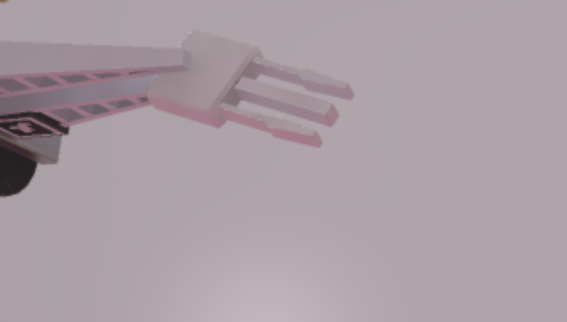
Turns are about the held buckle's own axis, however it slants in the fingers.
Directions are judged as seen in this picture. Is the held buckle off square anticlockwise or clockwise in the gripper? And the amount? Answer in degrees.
18 degrees clockwise

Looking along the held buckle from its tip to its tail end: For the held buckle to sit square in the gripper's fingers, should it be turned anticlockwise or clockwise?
Anticlockwise

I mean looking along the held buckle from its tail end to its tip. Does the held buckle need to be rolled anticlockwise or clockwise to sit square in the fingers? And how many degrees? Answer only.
18 degrees clockwise

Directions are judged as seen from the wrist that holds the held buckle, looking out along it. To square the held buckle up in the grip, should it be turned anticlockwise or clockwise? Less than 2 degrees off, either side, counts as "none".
Clockwise
